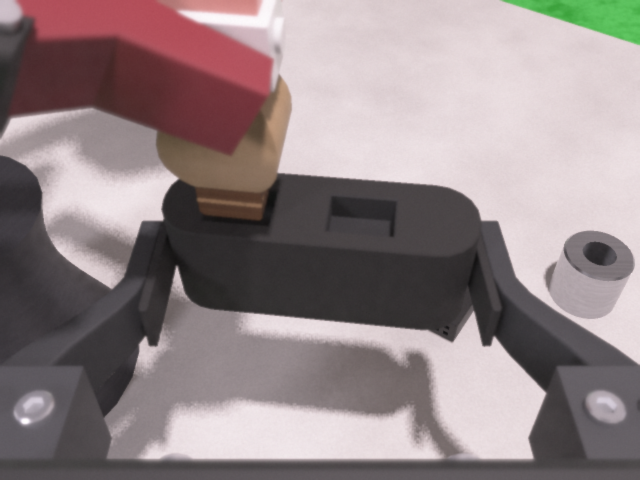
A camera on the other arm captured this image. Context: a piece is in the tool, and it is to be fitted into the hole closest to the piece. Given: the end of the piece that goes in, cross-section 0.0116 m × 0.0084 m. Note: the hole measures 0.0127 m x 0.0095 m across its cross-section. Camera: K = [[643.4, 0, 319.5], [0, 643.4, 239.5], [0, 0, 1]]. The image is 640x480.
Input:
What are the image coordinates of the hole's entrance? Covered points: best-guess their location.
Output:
[241, 204]
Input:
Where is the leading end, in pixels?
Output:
[236, 202]
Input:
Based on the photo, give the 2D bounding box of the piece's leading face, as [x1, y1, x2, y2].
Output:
[204, 186, 266, 220]
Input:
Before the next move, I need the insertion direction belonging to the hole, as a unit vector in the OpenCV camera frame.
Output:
[0.01, 0.67, 0.75]
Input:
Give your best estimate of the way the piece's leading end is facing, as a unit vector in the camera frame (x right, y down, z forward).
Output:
[-0.02, 0.64, 0.77]
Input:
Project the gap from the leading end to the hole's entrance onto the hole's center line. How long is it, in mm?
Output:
2.4 mm
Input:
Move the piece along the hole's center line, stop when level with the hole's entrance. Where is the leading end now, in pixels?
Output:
[237, 211]
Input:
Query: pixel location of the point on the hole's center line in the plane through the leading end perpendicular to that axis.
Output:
[239, 195]
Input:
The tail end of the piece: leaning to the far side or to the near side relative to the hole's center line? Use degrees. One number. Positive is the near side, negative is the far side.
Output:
2
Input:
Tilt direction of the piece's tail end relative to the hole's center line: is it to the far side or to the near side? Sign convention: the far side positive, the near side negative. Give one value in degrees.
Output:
-2
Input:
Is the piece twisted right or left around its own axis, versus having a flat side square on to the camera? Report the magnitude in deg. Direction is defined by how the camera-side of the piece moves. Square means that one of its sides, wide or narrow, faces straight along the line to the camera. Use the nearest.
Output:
left, 16°
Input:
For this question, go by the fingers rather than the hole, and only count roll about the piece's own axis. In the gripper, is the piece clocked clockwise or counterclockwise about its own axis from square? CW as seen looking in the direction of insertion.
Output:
clockwise
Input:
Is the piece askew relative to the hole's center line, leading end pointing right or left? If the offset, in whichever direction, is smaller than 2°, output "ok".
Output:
ok
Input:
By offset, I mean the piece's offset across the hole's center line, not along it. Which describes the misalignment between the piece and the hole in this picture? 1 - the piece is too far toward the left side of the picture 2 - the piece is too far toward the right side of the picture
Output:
1
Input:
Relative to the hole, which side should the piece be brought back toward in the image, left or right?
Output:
Right
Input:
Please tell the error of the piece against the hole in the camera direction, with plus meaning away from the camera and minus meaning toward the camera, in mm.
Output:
-1.7 mm
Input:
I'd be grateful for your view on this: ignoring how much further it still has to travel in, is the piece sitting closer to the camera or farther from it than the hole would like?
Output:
closer
